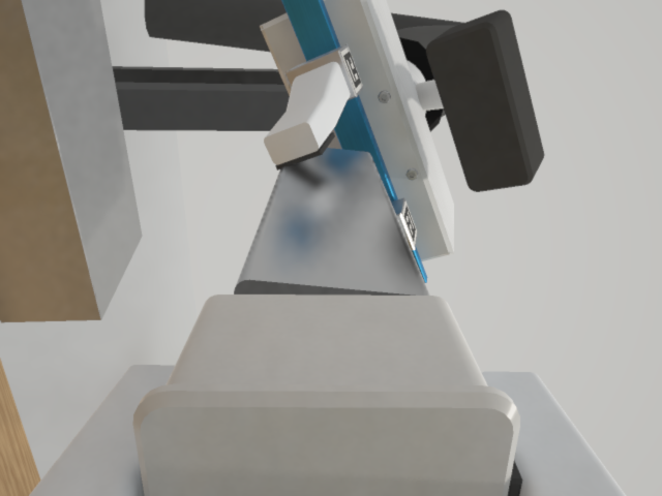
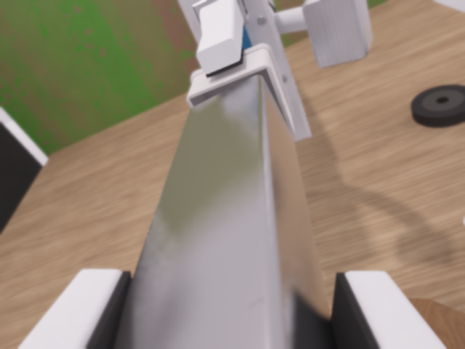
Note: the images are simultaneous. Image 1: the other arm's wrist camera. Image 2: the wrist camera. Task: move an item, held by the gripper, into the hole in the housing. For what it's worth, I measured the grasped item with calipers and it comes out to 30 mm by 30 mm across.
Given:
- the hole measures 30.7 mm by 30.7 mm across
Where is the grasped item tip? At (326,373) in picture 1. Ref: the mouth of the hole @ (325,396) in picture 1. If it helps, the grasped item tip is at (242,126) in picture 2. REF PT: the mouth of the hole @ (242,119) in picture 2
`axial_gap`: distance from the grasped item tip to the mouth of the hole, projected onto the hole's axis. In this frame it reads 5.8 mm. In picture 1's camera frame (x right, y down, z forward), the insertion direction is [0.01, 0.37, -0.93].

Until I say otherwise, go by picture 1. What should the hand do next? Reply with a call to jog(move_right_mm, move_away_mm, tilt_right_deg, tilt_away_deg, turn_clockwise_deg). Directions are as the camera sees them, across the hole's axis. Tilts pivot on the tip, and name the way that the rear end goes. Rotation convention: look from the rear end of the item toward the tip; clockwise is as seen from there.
jog(0.0, -0.1, 0, 0, 5)
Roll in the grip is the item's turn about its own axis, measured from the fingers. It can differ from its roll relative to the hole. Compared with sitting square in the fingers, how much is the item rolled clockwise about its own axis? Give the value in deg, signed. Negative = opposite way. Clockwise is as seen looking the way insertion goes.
-28.6
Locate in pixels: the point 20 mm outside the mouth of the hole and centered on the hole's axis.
(325,326)
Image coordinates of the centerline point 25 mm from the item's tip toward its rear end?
(326,300)
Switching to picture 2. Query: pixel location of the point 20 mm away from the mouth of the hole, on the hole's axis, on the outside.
(241,144)
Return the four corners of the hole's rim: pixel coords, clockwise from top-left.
(189,98), (266,67), (292,138), (222,163)
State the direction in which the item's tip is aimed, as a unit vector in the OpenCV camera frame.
[0.04, -0.56, 0.83]
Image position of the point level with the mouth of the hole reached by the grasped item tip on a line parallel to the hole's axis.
(242,119)
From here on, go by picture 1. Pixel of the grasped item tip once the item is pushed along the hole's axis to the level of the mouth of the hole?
(326,396)
